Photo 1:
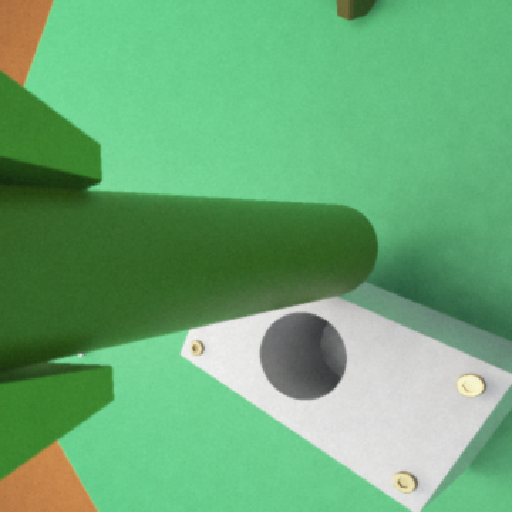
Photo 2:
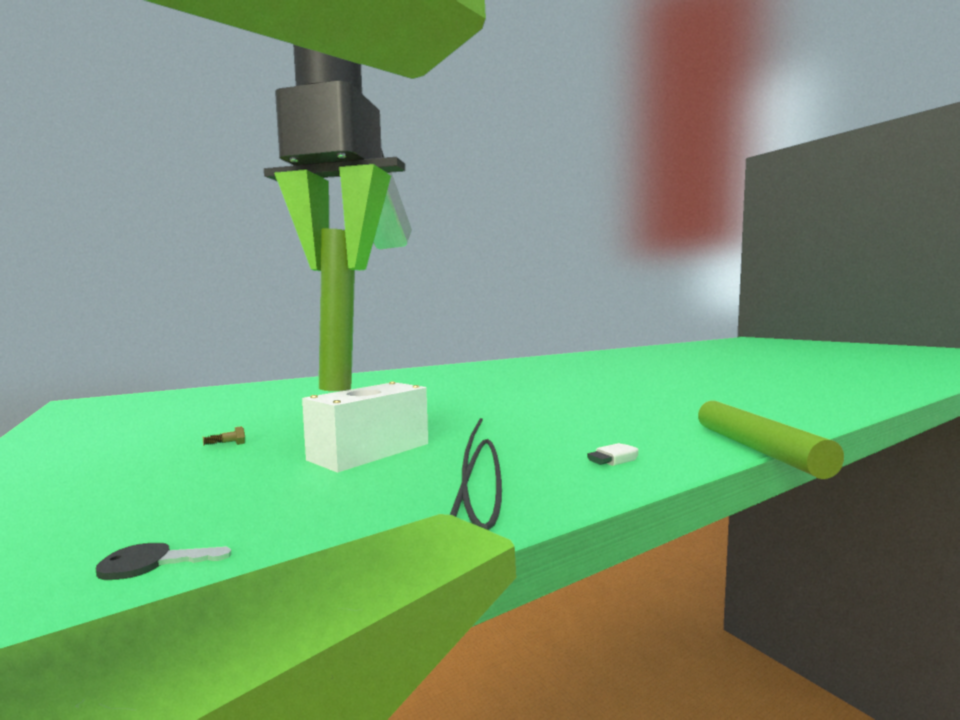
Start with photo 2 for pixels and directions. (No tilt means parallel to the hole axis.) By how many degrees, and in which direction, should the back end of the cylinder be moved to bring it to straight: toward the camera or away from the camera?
2°, away from the camera

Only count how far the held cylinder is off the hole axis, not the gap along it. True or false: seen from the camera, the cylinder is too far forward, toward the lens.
False

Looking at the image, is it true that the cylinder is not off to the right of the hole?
Yes

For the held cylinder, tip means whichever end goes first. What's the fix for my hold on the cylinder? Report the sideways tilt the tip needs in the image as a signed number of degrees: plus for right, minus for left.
4°

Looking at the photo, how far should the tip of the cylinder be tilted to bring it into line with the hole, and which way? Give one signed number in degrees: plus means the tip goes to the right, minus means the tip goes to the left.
4°
